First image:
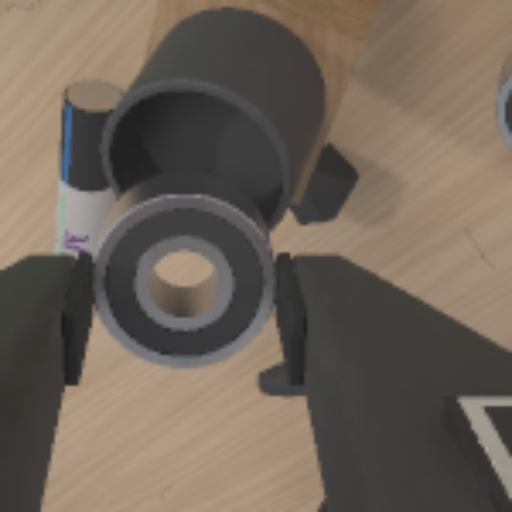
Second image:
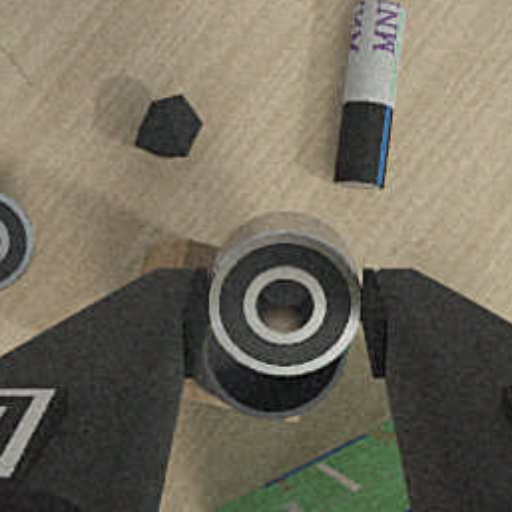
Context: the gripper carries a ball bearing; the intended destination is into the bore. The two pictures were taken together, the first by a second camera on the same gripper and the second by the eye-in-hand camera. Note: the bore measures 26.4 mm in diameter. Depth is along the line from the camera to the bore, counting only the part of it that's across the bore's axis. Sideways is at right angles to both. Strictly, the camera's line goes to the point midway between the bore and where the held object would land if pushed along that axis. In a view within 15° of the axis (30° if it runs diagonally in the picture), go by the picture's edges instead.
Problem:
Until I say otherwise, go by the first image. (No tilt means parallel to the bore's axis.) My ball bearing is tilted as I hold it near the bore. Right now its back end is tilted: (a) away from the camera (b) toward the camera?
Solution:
b

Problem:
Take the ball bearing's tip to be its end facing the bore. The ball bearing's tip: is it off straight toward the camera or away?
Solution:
Away, by 24°.

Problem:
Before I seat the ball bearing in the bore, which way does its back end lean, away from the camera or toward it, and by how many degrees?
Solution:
Toward the camera, by 24 degrees.

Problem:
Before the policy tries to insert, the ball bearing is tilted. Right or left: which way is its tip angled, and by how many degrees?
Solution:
Left, 8 degrees

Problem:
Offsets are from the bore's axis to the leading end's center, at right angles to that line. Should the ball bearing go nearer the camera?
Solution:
Yes

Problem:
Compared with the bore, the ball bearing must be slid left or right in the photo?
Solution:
Left
